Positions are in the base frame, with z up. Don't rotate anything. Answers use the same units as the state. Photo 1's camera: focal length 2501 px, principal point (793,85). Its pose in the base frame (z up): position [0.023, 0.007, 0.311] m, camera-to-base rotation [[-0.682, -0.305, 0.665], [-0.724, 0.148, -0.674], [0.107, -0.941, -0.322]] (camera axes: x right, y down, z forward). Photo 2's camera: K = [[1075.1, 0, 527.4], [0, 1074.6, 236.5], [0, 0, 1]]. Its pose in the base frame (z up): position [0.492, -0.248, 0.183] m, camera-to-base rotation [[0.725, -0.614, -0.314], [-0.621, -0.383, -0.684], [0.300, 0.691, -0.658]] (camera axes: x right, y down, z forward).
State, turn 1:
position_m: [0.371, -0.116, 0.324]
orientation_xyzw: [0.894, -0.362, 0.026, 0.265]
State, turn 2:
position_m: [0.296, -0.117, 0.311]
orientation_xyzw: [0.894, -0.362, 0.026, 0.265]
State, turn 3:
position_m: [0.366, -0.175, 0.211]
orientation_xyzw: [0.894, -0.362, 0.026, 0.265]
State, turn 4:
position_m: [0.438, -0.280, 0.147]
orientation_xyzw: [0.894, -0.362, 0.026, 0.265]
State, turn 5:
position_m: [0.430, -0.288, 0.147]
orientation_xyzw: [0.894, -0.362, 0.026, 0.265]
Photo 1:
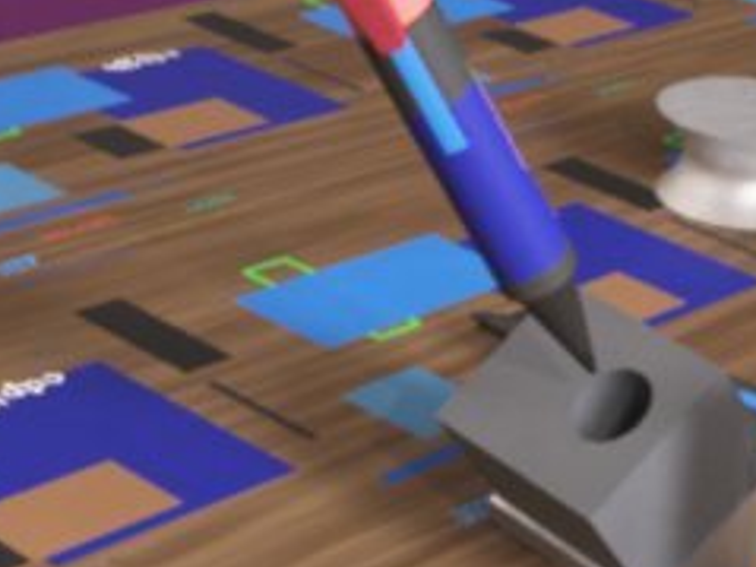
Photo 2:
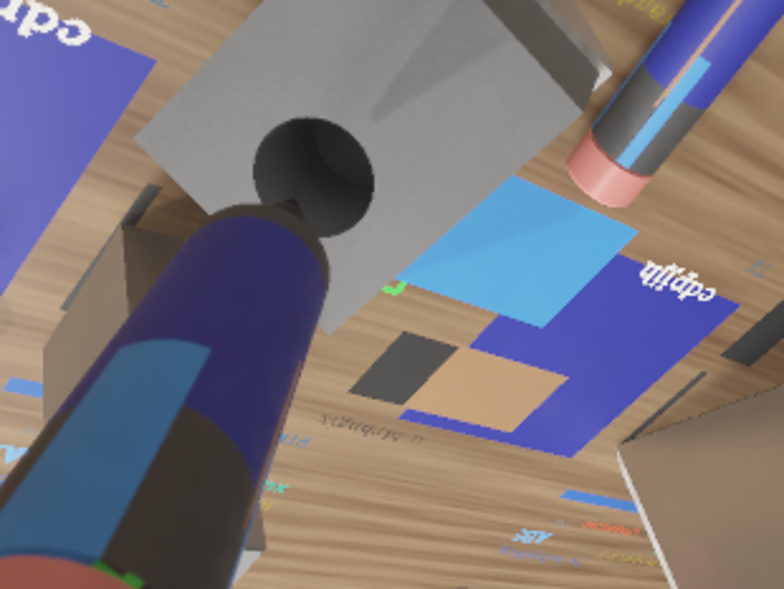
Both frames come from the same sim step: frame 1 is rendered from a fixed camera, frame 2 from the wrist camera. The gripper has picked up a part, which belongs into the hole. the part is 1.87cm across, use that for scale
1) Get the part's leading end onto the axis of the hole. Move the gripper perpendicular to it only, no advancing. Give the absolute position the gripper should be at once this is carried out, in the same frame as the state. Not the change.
[0.430, -0.287, 0.146]

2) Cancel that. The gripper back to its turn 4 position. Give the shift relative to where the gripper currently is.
[0.008, 0.008, 0.000]
